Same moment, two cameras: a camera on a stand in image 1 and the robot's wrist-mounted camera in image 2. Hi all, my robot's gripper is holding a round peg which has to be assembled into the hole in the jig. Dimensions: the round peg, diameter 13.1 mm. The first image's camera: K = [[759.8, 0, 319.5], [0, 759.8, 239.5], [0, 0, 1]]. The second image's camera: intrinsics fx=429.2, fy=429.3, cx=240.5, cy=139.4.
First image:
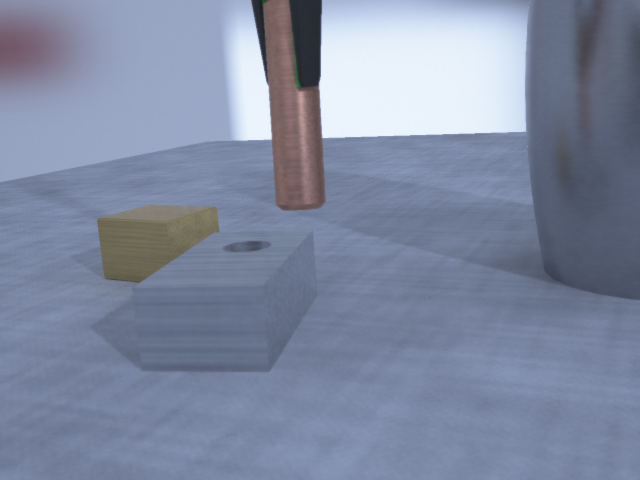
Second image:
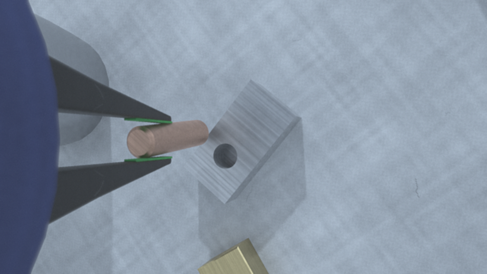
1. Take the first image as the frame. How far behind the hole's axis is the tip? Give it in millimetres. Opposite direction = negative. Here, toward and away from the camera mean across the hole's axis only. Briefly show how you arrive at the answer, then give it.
The first image: tip at [301, 208], hole at [246, 246]
The second image: tip at [198, 132], hole at [225, 156]
Let g be the gap along the axis, d the offset away from the first image's camera, and s the offset to the right in the first image
s ≈ 15.1 mm
In the first image it looks 8.5 mm out along the axis: 0.98 g + 0.21 d - 0.01 s = 8.5
In the second image it looks -13.4 mm across the axis (down is positive): 0.85 d - 0.52 s = -13.4
Solving: g = 10.2 mm, d = -6.5 mm
Answer: -6.5

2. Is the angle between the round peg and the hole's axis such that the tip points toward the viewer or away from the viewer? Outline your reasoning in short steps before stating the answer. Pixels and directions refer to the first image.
If it were straight, the round peg would be seen about 80° from end-on
It's seen about 86° from end-on
Its tail end leans 86 - 80 = 6° away from the viewer, so its tip points toward the viewer
Answer: Toward

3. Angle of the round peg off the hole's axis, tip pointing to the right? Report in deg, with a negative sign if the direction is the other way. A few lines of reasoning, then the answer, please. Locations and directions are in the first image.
Tip at [301, 208]
50 mm back along its center line: [289, 11]
If it were straight, that would be at [286, 9]
The difference has a component of 3.3 px to the right
At about 4.0 px/mm, that's 3.3 / 4.0 = 0.8 mm
Its tail end leans asin(0.8 / 50) = 1° that way, so its tip points to the left
Answer: -1

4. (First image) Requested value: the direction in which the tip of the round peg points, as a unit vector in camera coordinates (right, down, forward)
[0.06, 0.99, 0.11]

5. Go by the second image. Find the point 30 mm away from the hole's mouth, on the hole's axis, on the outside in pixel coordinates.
[204, 158]

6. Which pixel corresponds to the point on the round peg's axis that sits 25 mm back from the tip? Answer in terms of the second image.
[174, 136]

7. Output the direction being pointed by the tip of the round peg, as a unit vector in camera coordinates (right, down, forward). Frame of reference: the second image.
[0.34, -0.09, 0.94]

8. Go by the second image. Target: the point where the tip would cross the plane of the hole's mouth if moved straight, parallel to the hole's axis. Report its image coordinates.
[205, 132]

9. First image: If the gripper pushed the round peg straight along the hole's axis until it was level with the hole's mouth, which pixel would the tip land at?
[303, 246]

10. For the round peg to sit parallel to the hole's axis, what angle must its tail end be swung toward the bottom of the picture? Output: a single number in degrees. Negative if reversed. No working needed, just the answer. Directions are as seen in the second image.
-5

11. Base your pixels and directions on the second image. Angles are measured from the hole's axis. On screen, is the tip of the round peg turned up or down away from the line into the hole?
up
